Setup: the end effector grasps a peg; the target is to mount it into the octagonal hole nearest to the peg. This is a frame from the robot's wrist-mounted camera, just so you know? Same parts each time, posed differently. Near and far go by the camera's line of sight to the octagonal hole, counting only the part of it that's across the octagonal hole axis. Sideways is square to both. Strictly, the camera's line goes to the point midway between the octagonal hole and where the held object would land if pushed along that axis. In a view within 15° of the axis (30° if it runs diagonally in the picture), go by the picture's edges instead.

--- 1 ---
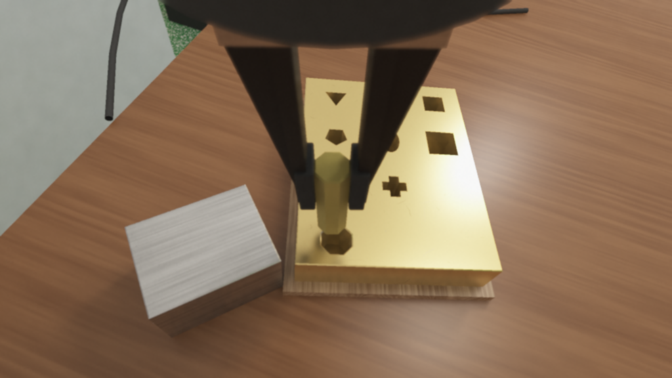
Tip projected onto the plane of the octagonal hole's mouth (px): x=330, y=231
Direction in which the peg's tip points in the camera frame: [-0.01, 0.47, 0.88]
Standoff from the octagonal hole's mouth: 0.0110 m

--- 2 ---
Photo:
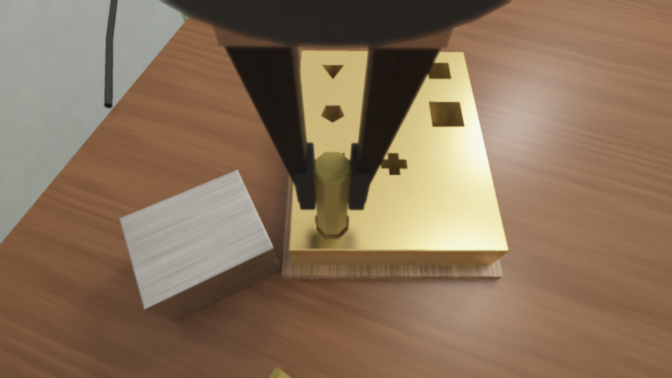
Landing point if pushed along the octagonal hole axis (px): x=331, y=222
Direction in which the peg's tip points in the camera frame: [-0.01, 0.47, 0.88]
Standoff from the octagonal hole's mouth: 0.0015 m

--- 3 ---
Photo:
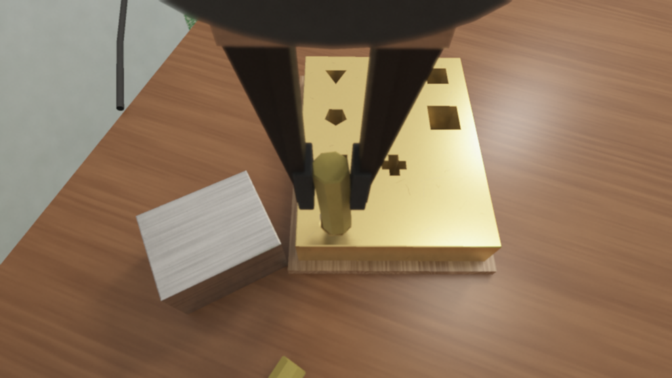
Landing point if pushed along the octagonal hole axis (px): x=336, y=230
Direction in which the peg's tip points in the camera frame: [0.05, 0.47, 0.88]
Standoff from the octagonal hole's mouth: 0.0117 m

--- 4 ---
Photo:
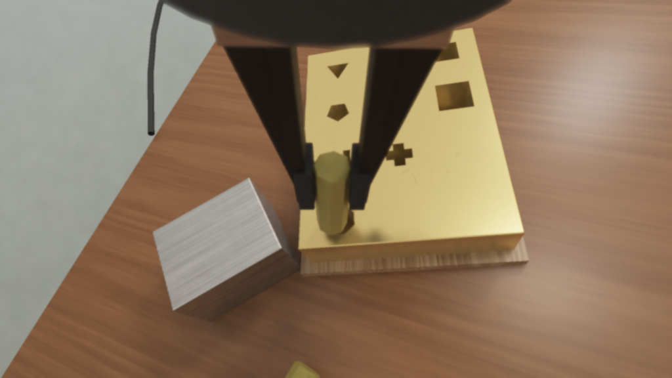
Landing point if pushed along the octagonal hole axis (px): x=334, y=225
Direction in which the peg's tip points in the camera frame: [-0.01, 0.47, 0.88]
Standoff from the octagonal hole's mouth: 0.0051 m

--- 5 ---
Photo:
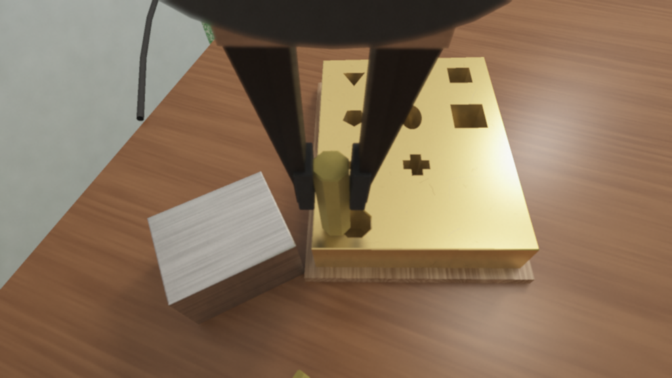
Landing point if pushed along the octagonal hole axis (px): x=336, y=223
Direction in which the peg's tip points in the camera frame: [0.04, 0.50, 0.87]
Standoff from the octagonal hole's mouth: 0.0004 m

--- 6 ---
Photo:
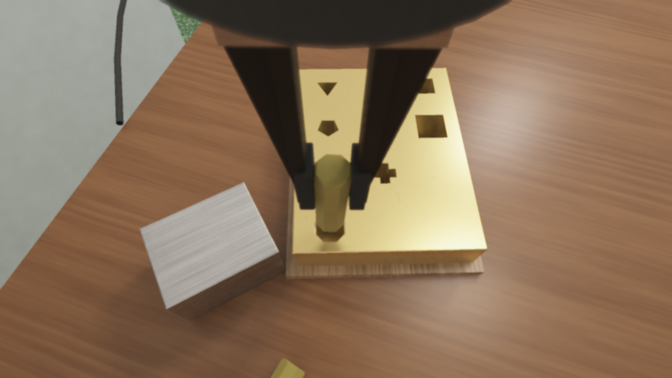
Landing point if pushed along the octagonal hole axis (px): x=330, y=235
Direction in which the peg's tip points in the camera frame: [-0.04, 0.42, 0.90]
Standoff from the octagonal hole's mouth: 0.0234 m

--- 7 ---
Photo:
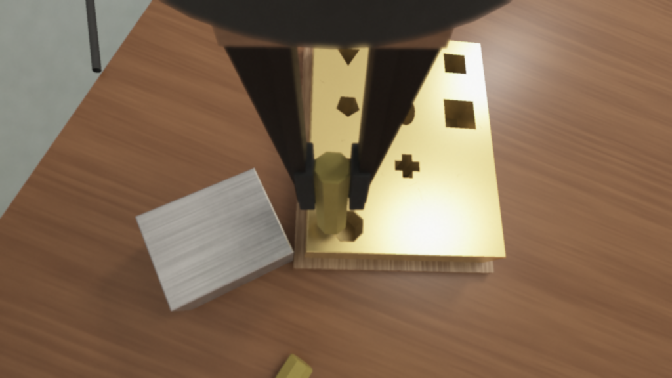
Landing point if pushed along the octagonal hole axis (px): x=330, y=224
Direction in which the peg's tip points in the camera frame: [-0.01, 0.47, 0.88]
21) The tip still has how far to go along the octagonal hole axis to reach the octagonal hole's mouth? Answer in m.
Unclear from nearly end-on: roughly 0.0000 to 0.0160 m. A look from the side would help.

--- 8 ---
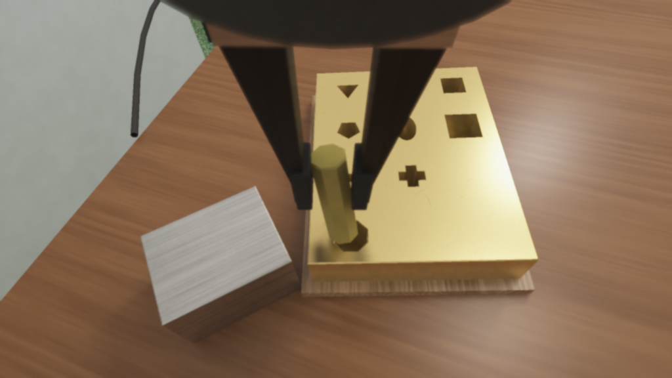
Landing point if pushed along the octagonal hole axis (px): x=343, y=234
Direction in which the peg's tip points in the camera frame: [0.13, 0.64, 0.76]
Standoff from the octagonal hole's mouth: 0.0022 m
